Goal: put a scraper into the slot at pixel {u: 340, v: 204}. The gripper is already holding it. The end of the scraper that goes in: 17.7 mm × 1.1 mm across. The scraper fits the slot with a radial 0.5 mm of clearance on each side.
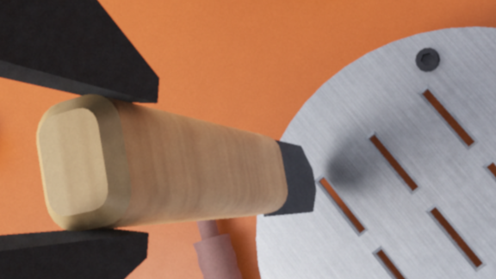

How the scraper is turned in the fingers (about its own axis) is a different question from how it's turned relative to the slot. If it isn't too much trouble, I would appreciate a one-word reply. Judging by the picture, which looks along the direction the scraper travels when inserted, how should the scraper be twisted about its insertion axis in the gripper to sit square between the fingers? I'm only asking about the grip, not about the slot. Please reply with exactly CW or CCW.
CW
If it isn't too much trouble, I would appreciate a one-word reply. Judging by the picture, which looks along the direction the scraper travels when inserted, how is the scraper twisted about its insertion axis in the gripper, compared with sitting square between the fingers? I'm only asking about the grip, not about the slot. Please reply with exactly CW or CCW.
CCW
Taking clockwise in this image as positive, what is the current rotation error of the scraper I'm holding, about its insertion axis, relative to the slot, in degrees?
+28°
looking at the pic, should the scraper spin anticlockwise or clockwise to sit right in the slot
anticlockwise
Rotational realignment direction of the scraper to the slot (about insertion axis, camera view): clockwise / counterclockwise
counterclockwise
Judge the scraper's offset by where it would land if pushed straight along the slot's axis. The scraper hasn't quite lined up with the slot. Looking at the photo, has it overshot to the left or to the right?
It has overshot to the left.
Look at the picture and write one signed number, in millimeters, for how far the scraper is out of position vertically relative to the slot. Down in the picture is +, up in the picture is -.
-7 mm
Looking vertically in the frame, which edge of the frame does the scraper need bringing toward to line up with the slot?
The bottom edge
